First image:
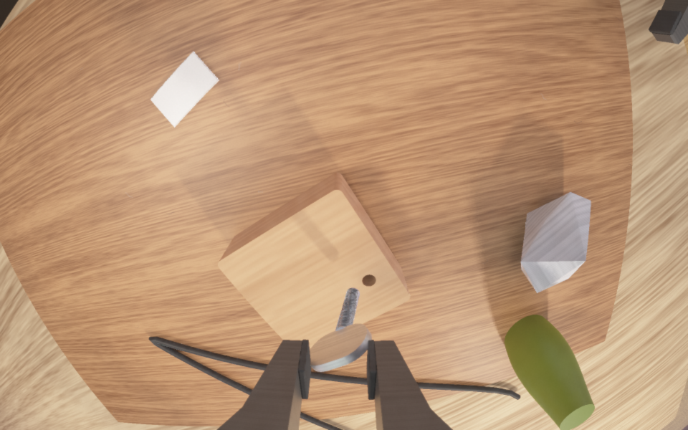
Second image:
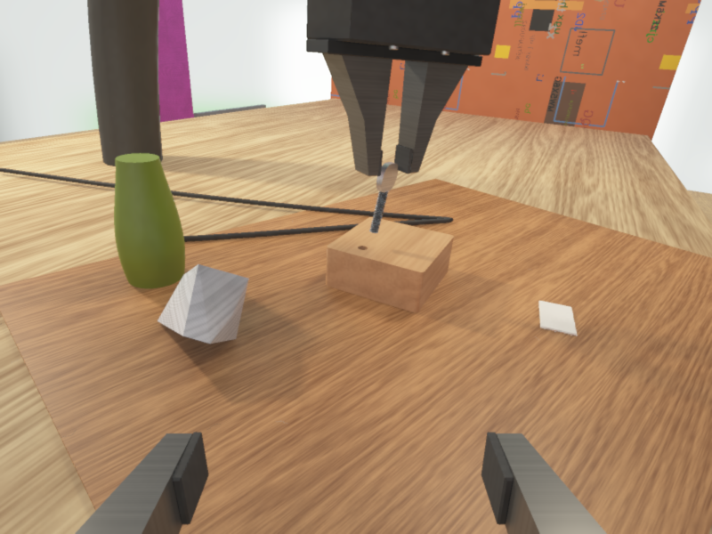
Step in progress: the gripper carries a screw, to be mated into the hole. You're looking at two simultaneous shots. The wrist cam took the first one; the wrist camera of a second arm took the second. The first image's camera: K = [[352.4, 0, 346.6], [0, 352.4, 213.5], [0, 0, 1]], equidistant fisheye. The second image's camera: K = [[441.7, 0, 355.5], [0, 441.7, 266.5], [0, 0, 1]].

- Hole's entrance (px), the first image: [369, 280]
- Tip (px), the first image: [353, 292]
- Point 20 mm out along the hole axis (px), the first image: [372, 306]
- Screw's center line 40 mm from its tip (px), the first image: [336, 355]
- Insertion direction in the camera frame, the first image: [-0.02, -0.37, 0.93]
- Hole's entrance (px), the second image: [362, 247]
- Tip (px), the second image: [373, 232]
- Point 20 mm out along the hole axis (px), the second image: [364, 218]
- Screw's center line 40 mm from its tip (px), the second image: [389, 170]
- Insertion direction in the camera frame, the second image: [-0.06, 0.89, 0.45]
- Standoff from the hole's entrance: 10 mm
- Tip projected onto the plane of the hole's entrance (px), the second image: [372, 245]
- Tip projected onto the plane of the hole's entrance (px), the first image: [352, 281]

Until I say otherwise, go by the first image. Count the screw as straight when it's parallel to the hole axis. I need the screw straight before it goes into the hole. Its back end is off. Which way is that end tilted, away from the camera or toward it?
Toward the camera.

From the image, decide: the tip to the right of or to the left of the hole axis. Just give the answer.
Left
